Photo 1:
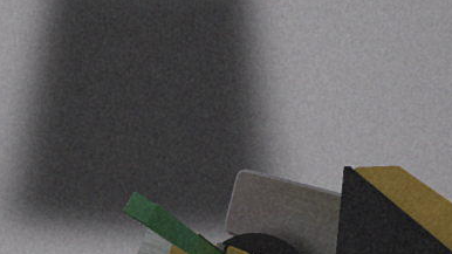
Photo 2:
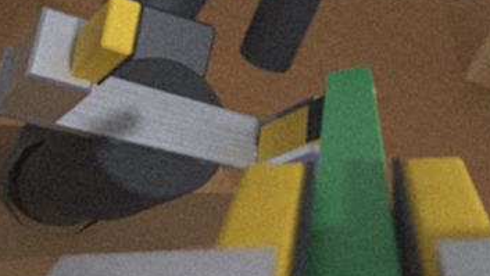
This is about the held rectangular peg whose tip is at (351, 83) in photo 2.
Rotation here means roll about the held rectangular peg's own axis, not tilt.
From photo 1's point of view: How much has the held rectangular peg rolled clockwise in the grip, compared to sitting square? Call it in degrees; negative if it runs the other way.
9
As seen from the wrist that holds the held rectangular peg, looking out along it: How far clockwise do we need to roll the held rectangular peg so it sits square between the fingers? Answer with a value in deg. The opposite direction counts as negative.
9
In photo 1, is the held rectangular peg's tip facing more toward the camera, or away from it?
Toward
